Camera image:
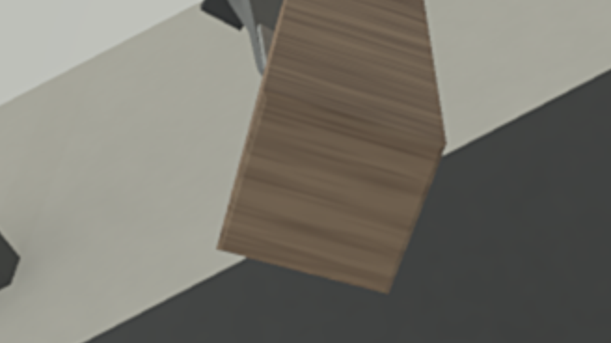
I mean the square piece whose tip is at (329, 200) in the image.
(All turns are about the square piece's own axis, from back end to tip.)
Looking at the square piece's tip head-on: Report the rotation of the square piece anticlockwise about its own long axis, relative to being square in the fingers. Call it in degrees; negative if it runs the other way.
16
